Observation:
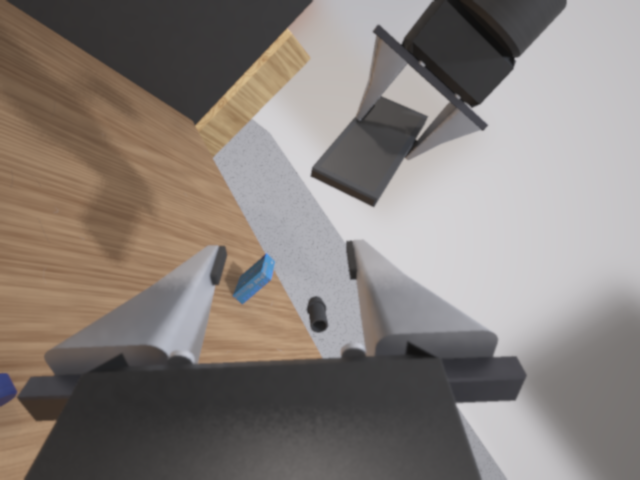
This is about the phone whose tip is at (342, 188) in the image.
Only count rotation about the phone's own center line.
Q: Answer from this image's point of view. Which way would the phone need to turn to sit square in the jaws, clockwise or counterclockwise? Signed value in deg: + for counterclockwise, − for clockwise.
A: -25
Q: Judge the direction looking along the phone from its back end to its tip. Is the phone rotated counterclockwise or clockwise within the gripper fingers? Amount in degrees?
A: Clockwise, 25°
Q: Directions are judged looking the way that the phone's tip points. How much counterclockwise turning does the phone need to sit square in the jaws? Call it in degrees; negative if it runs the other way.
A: 25
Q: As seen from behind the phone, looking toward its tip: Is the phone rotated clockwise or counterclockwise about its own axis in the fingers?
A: Clockwise
